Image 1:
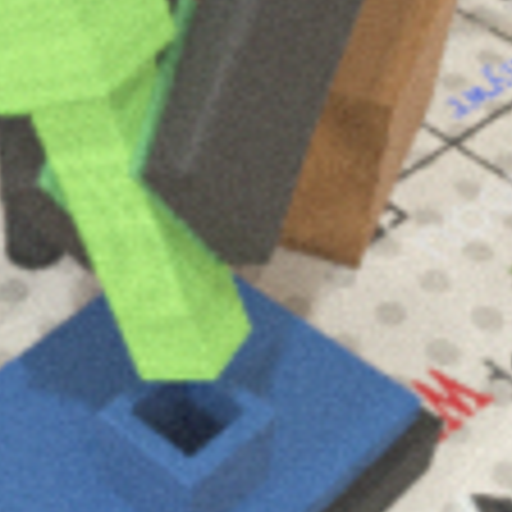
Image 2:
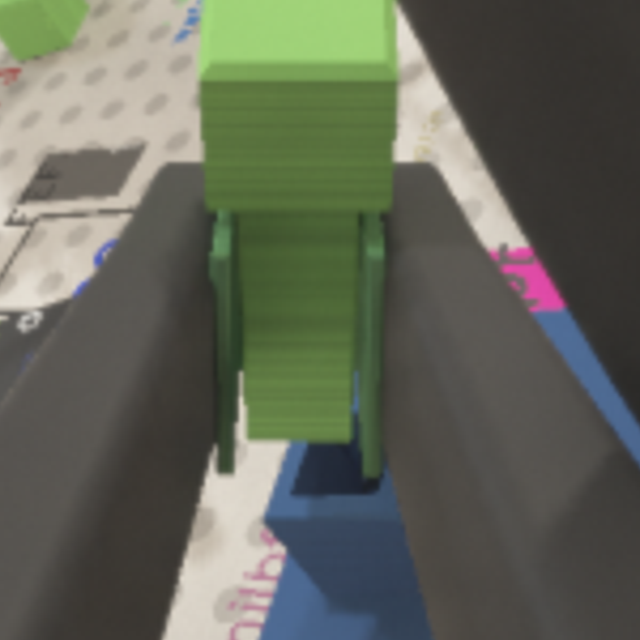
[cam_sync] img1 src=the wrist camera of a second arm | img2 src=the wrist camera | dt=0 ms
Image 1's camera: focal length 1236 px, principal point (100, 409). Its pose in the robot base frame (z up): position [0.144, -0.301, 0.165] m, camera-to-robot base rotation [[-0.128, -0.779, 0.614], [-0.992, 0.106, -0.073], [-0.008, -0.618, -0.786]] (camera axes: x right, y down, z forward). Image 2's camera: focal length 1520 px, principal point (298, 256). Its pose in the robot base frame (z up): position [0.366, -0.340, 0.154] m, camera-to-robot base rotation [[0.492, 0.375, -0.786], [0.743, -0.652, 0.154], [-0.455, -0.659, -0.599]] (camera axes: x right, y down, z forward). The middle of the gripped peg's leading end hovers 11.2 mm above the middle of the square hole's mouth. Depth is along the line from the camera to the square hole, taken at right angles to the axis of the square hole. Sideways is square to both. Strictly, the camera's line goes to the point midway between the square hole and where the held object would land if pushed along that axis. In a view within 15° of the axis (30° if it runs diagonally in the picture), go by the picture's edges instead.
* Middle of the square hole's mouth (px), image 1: (187, 410)
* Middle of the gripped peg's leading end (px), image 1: (195, 353)
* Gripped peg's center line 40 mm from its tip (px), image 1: (81, 58)
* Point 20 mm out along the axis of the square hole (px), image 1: (195, 308)
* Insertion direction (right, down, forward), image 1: [0.01, 0.62, 0.79]
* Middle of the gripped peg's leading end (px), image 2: (298, 398)
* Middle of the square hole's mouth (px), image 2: (346, 453)
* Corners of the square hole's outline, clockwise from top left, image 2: (317, 414), (403, 409), (377, 494), (289, 496)
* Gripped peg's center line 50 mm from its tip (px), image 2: (298, 46)
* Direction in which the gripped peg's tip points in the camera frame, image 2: [0.00, 0.65, 0.76]
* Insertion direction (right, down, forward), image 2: [0.45, 0.66, 0.60]
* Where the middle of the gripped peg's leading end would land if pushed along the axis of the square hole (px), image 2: (344, 458)
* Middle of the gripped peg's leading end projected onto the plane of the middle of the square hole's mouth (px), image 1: (191, 407)

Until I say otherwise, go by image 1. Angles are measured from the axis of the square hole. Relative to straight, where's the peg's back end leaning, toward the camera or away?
It's leaning away from the camera.

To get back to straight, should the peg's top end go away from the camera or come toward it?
Toward

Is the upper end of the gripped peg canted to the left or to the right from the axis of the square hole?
Left

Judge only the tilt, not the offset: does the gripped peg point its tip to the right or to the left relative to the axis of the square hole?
Right

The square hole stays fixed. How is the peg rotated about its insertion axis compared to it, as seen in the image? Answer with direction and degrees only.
counterclockwise 17 degrees

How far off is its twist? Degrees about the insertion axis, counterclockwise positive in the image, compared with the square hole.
+17

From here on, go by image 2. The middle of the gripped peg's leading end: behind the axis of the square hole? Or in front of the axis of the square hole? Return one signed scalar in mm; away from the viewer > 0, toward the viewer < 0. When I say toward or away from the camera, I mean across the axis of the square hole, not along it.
-0.5

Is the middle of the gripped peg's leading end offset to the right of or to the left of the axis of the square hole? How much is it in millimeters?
Left, 0.5 mm
